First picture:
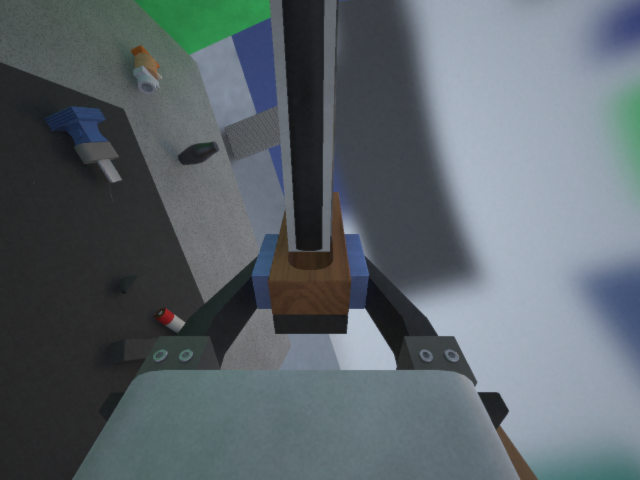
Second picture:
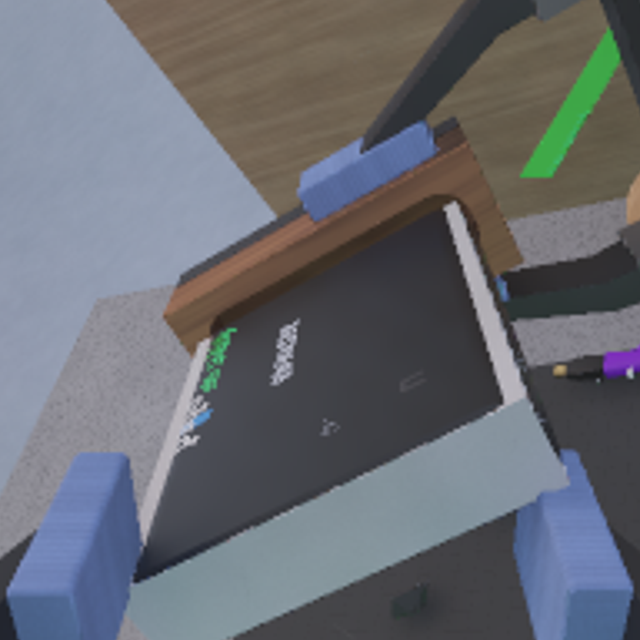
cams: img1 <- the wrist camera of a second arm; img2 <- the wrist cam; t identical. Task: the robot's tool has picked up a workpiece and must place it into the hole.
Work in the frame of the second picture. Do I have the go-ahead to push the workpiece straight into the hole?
Yes. It's lined up and straight, so guide it straight in.
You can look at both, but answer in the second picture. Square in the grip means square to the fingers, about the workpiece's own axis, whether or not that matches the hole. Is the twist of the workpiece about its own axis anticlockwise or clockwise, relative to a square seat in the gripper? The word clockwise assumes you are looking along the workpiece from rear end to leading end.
anticlockwise
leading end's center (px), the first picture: (311, 210)
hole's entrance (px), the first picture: (312, 224)
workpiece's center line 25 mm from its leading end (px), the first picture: (310, 165)
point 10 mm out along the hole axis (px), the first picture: (311, 208)
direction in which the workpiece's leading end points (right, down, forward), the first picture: [0.00, 0.84, 0.55]
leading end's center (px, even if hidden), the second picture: (341, 302)
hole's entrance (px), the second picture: (341, 290)
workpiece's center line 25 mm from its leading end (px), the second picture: (340, 341)
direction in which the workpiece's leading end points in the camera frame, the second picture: [-0.01, -0.54, 0.84]
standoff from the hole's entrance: 8.8 mm
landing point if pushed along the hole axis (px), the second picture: (341, 290)
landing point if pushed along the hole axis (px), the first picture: (311, 224)
